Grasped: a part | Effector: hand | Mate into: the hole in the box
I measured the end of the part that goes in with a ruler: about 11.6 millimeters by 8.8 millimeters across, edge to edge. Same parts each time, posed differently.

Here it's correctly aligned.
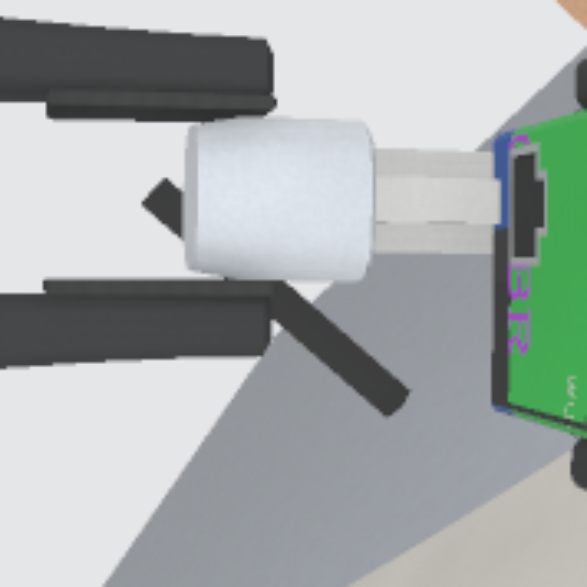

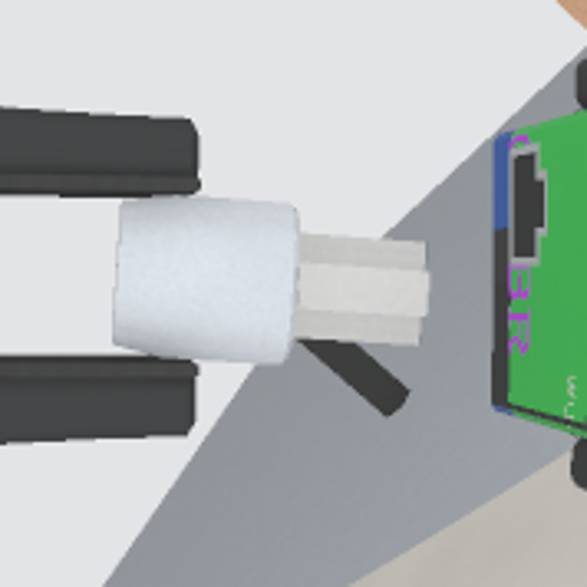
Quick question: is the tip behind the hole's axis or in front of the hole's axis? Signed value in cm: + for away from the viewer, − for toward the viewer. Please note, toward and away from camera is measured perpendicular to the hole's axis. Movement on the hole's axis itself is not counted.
0.04

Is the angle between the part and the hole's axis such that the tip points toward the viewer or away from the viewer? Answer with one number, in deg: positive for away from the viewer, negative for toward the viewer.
-3

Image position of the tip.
(417, 293)

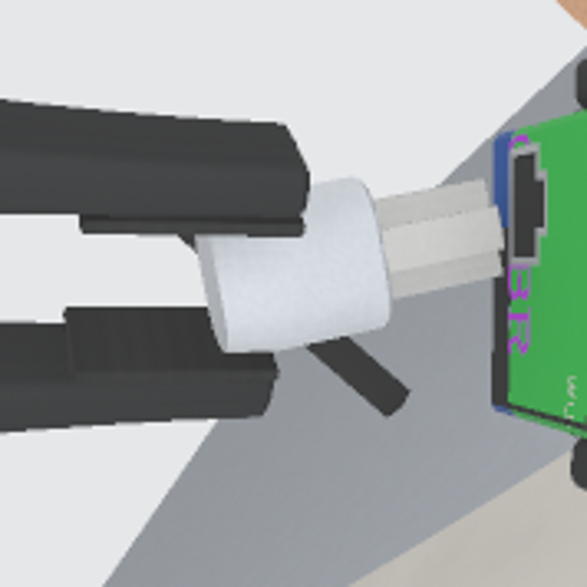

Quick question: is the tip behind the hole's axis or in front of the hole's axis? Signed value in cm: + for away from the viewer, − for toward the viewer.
0.59

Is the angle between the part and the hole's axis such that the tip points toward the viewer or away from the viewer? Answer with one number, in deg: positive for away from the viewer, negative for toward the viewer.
1

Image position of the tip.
(485, 227)
